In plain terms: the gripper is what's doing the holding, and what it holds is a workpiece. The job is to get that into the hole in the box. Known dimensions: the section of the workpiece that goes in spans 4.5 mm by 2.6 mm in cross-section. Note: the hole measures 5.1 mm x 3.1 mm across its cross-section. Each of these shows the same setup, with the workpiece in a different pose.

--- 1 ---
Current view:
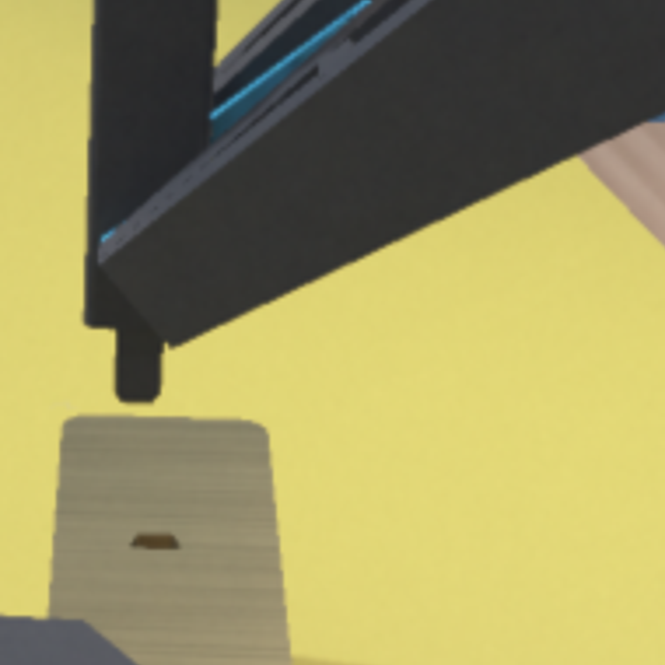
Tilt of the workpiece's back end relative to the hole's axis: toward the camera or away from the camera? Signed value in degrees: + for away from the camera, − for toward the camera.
-0.5
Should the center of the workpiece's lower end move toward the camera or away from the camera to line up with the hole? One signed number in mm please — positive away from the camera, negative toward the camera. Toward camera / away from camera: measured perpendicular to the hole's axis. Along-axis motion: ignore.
4.3
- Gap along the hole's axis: 17.8 mm

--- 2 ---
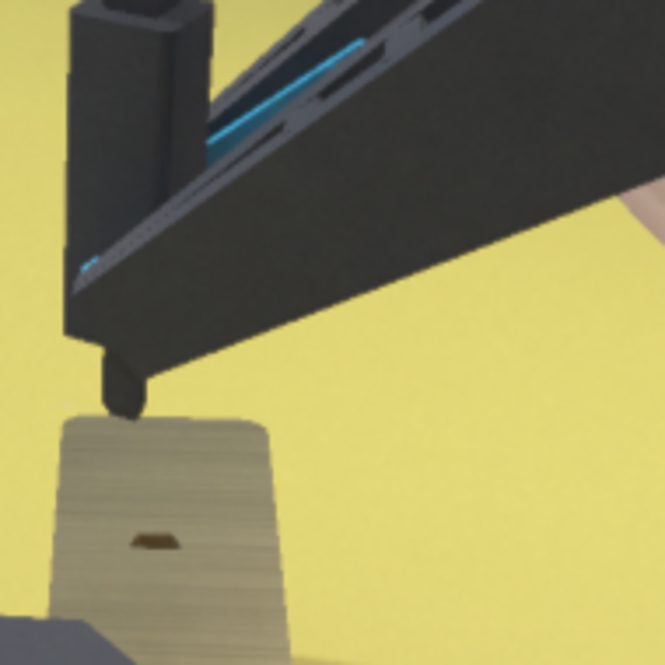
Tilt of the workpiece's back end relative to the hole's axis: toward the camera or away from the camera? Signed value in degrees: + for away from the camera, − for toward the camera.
-3.1
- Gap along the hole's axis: 14.1 mm

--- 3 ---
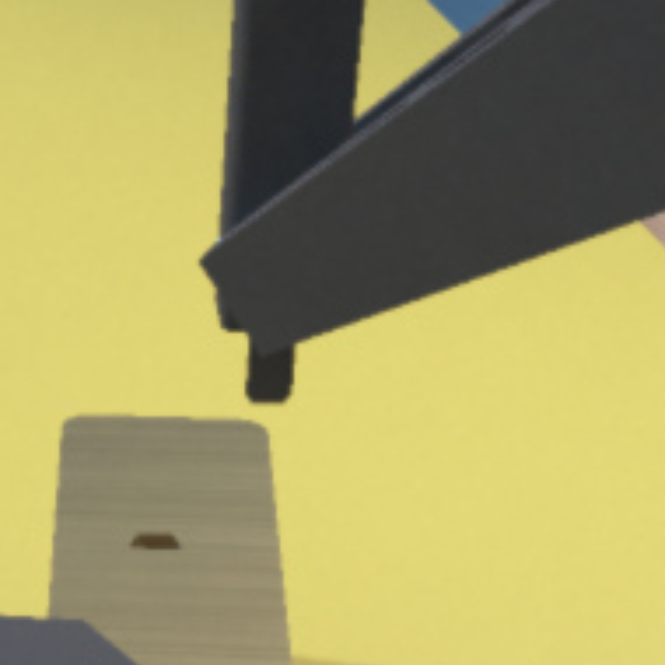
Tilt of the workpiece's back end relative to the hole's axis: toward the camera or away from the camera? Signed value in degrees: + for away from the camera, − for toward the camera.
0.0
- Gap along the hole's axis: 15.9 mm

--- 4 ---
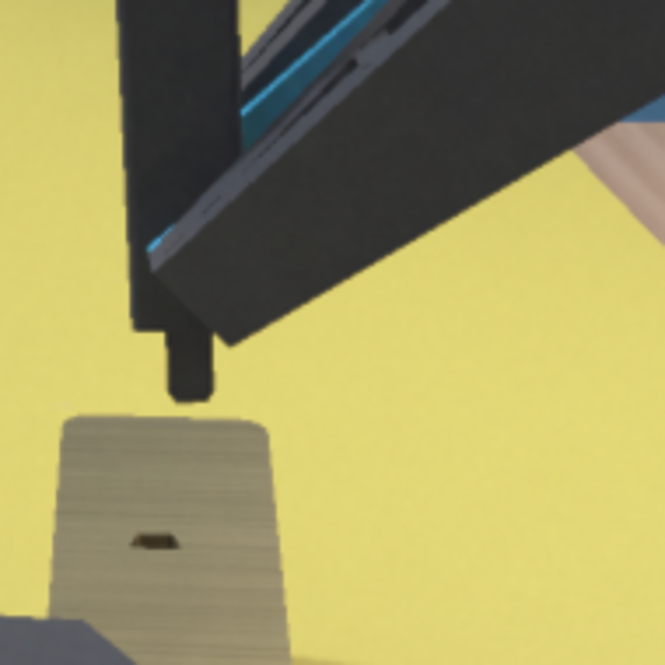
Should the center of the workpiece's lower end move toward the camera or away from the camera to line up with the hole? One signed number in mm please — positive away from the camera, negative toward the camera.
0.9
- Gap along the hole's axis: 16.4 mm

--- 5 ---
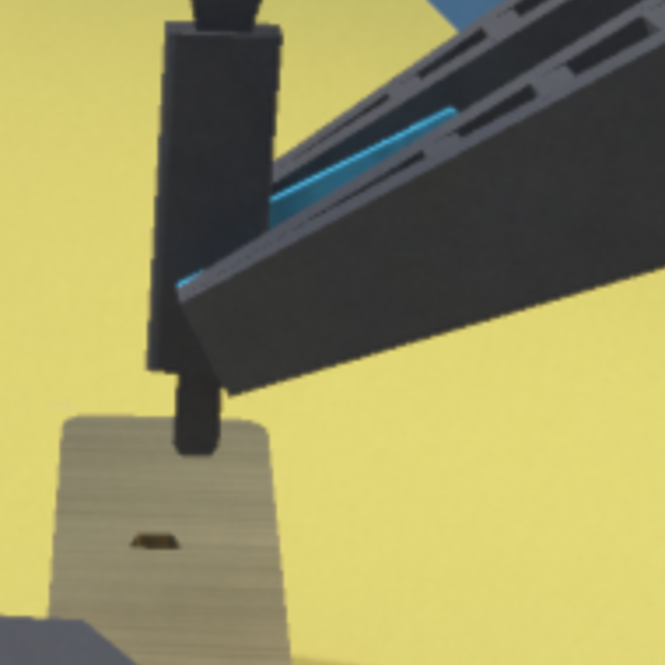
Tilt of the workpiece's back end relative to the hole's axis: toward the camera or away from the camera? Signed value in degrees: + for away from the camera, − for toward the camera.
9.6
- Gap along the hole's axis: 10.0 mm

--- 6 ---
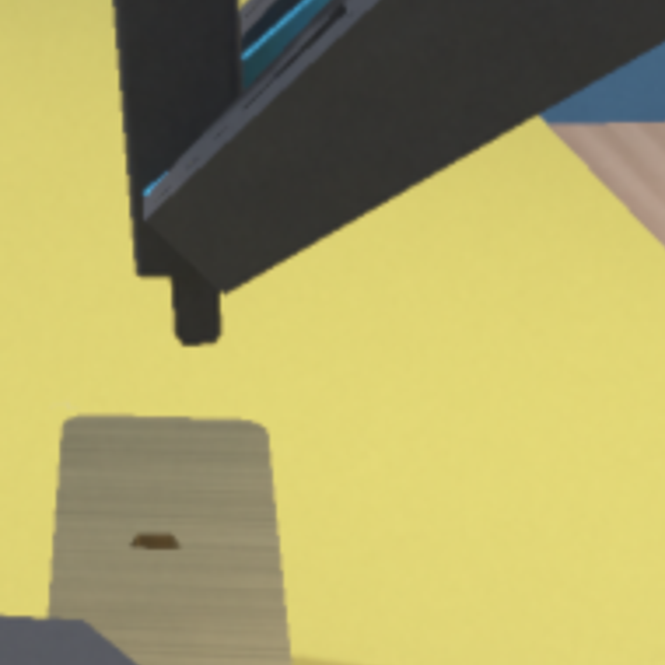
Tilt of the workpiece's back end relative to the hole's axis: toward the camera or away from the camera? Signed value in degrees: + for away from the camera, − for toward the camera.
-4.1
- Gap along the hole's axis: 22.0 mm

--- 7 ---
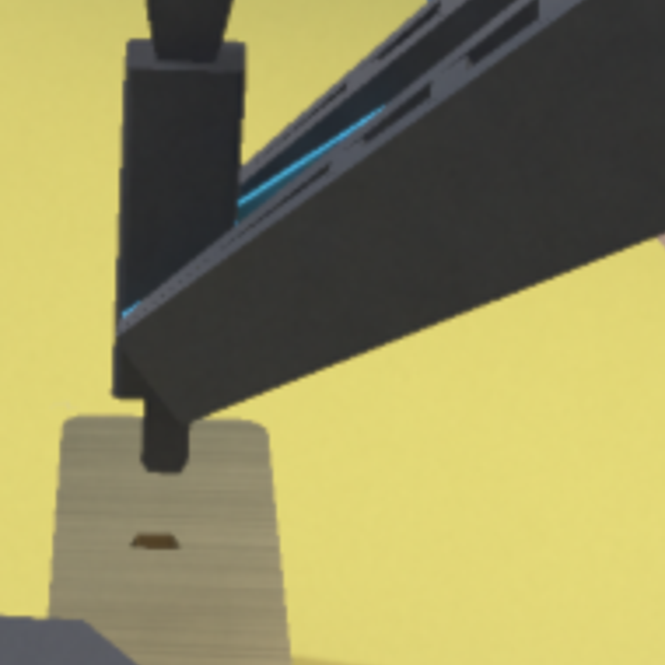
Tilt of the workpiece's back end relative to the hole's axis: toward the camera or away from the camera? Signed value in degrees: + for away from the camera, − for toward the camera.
1.1
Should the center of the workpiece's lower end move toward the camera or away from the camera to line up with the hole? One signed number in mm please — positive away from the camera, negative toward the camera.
3.5
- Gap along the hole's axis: 10.1 mm

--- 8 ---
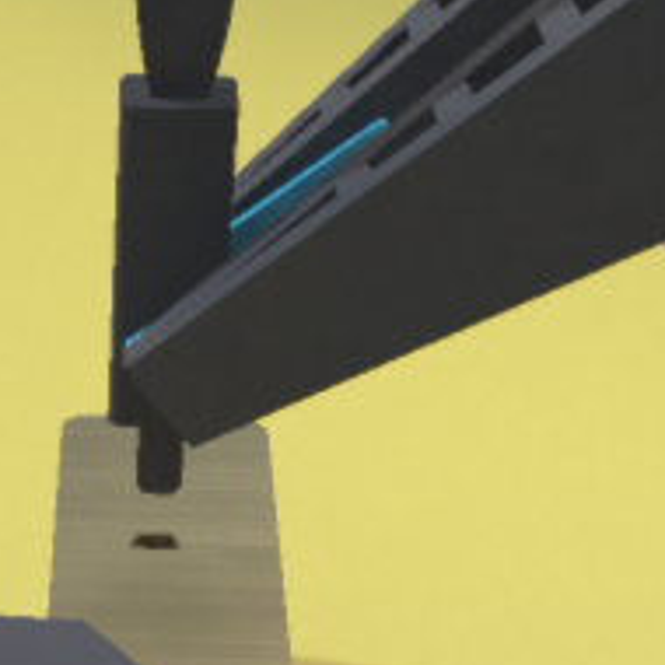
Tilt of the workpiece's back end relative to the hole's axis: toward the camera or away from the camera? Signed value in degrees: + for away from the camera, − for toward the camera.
0.0
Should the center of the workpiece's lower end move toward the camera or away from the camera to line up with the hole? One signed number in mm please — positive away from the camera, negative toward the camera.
0.0
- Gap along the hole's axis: 5.8 mm
